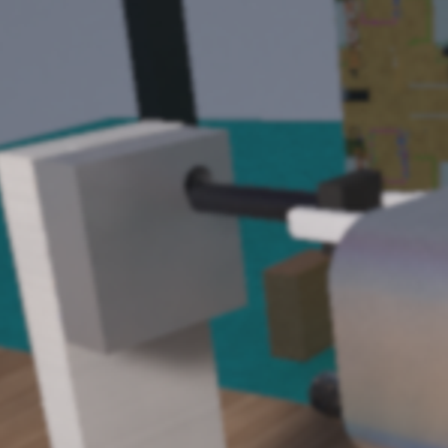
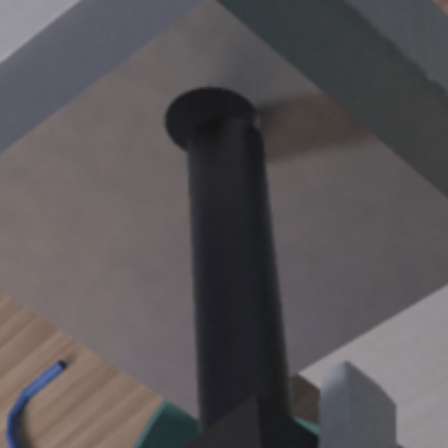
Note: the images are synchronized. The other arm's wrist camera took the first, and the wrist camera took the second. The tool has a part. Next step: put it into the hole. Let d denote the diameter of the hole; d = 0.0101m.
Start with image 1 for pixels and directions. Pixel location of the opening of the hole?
(199, 184)
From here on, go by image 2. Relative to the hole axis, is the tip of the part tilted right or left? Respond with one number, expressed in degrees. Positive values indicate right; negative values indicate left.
-5
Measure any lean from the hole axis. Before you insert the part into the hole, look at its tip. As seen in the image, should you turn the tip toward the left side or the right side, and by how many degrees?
The right side, 5 degrees
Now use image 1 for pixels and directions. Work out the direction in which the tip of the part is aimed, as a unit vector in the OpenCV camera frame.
[-0.78, -0.19, 0.60]
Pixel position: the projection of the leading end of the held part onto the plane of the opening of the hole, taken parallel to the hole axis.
(197, 196)
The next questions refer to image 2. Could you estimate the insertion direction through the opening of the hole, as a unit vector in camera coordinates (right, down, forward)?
[-0.02, -0.64, 0.77]
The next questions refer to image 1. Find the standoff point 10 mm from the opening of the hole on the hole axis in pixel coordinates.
(223, 187)
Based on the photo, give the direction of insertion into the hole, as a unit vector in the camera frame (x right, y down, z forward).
[-0.69, -0.23, 0.68]
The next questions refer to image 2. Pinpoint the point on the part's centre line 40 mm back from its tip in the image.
(247, 431)
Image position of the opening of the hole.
(212, 123)
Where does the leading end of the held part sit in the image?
(225, 147)
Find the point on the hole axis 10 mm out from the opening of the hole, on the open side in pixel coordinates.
(207, 188)
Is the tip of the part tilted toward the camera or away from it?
away
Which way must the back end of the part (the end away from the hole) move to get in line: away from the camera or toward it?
Away from the camera
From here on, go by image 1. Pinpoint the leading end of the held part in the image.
(199, 196)
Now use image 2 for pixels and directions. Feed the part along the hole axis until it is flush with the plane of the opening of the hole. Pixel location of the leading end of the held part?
(225, 143)
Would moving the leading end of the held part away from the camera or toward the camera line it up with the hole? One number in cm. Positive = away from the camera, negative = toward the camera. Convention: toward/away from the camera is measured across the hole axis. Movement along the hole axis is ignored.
-0.27
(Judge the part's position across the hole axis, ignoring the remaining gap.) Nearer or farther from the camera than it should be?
farther
